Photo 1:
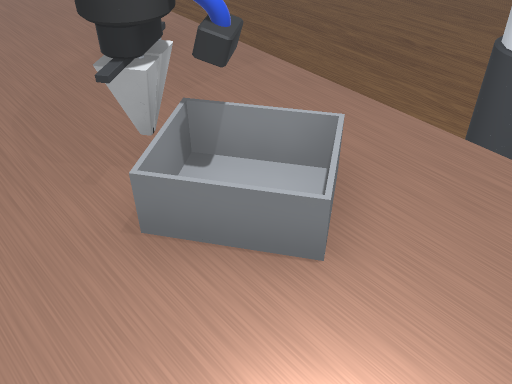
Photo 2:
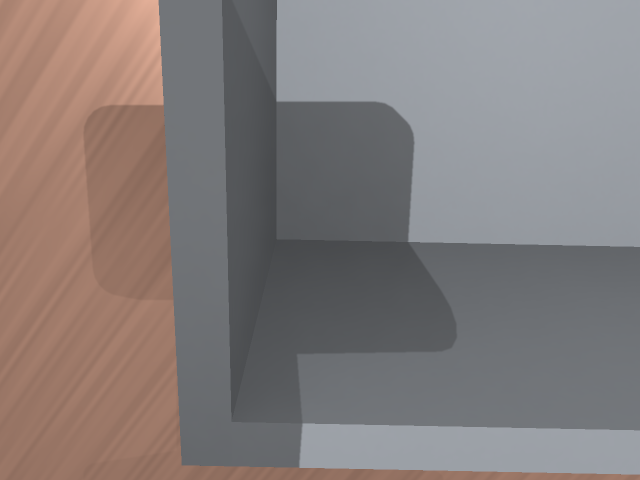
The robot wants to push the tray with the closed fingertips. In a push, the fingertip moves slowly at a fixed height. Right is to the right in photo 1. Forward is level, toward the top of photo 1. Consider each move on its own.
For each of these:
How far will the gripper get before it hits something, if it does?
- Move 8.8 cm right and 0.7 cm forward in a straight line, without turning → About 2.1 cm
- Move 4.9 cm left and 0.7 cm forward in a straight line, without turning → All the way
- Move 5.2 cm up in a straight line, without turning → All the way
